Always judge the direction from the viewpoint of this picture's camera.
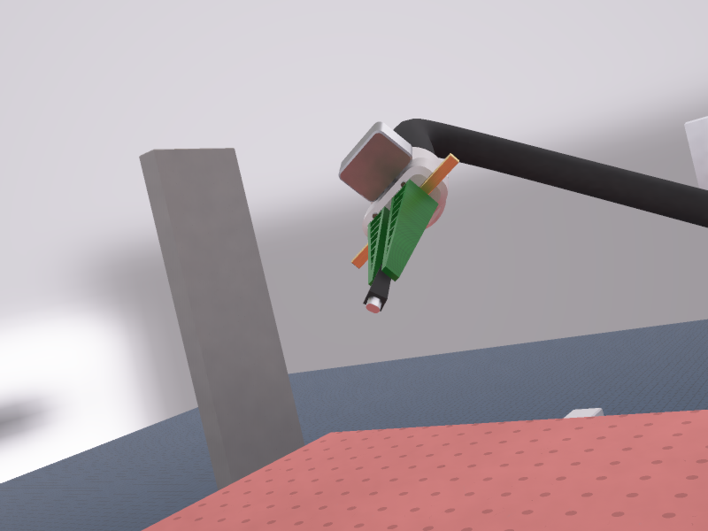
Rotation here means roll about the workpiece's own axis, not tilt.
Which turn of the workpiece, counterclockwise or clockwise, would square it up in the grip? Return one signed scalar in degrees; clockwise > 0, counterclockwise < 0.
16
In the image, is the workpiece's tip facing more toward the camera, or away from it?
Toward
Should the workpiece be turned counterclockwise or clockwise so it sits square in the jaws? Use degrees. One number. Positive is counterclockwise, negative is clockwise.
-16
